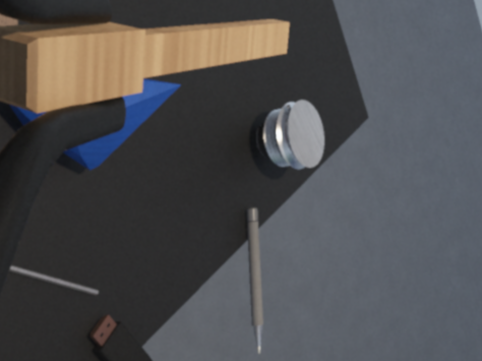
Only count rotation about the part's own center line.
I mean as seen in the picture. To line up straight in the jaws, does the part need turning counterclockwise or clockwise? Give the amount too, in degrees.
Counterclockwise, 15°

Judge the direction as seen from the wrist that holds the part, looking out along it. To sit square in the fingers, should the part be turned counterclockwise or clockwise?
Counterclockwise

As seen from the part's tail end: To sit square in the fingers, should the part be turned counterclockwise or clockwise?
Counterclockwise

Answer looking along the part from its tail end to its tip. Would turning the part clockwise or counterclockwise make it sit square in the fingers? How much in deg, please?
Counterclockwise, 15°
